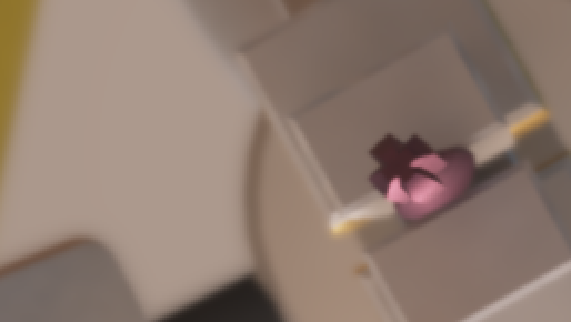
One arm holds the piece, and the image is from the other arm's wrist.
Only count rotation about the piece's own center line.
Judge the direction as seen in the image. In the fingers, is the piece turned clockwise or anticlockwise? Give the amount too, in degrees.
anticlockwise, 14 degrees
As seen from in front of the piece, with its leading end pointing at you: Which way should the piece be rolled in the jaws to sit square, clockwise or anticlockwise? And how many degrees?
clockwise, 14 degrees
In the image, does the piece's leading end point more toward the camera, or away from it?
toward
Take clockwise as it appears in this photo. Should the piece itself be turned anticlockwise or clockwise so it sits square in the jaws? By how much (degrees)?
clockwise, 14 degrees
